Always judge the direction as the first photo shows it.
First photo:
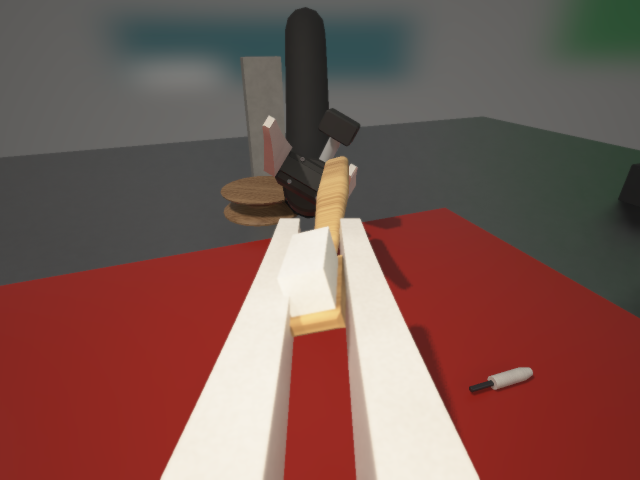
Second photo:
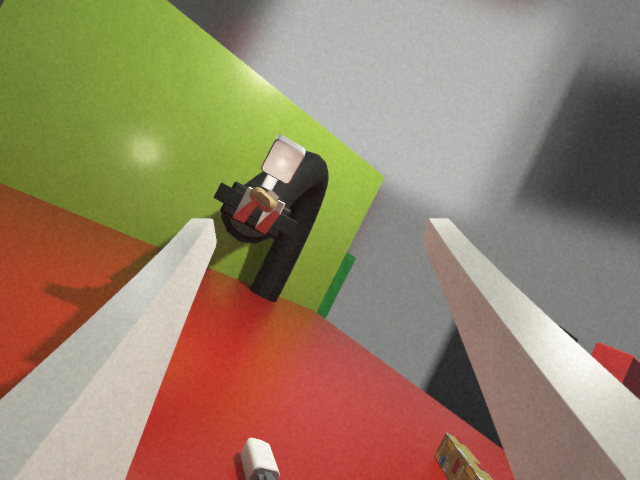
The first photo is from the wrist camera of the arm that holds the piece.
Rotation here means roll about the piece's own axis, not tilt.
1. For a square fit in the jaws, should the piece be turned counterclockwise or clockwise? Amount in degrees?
16° clockwise

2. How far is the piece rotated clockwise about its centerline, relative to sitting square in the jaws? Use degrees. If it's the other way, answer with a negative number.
-16
